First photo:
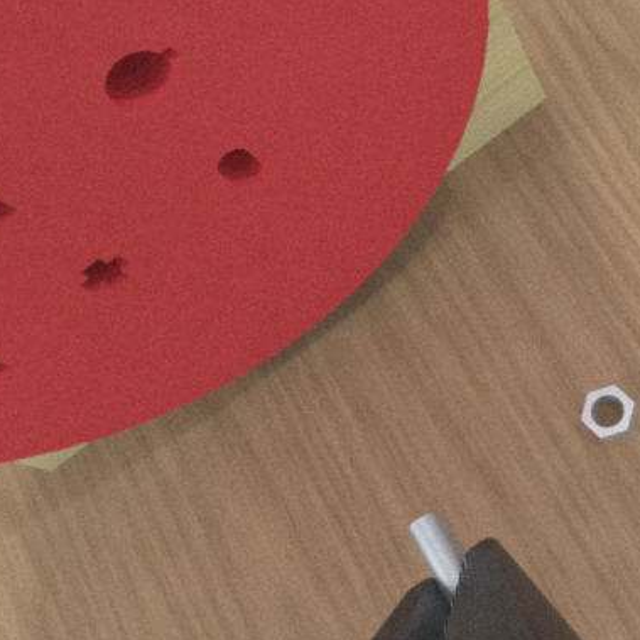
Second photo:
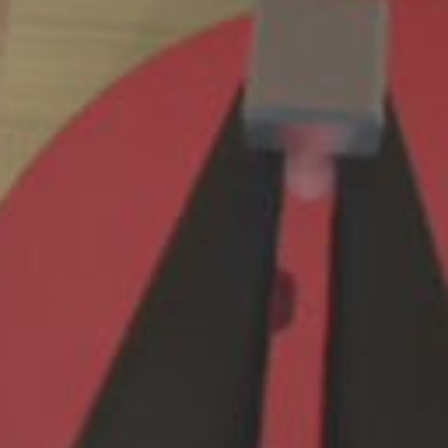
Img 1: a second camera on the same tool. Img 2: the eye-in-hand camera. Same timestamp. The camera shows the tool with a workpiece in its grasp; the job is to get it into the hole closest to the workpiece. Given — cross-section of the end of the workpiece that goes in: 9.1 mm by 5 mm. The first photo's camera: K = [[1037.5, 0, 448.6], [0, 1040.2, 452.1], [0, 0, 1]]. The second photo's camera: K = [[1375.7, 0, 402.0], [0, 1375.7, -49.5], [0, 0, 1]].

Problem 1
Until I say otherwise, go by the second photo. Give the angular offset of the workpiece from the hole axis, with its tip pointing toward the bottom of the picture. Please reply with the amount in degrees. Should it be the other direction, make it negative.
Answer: 0
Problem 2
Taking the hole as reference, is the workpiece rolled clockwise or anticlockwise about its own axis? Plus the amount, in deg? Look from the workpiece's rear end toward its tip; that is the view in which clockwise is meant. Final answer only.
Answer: 0°
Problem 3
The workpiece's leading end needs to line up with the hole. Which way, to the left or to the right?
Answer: left
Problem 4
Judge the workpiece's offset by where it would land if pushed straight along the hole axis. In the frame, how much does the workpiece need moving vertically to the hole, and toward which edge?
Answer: 3.4 mm, toward the bottom edge
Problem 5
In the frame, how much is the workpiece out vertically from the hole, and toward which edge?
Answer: 3.4 mm, toward the top edge
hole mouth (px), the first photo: [240, 168]
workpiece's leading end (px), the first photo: [426, 522]
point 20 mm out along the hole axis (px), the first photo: [292, 256]
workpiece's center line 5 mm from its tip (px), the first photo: [442, 551]
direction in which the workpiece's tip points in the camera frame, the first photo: [-0.49, -0.80, 0.34]
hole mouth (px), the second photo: [276, 299]
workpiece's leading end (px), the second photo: [309, 161]
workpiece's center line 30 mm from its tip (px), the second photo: [316, 76]
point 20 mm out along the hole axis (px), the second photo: [276, 274]
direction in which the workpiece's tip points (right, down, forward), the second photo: [-0.08, 0.41, 0.91]
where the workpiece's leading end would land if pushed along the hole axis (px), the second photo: [301, 278]
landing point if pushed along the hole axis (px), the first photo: [234, 191]
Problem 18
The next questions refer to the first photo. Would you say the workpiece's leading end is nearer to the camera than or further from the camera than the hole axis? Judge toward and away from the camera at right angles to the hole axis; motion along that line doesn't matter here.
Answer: further
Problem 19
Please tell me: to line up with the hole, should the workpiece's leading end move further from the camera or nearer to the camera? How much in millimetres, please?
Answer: nearer, 4.4 mm
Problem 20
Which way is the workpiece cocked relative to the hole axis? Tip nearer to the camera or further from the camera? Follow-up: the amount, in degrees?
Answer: 0°
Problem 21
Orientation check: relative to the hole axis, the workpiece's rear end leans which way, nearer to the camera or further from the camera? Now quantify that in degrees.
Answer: 0°
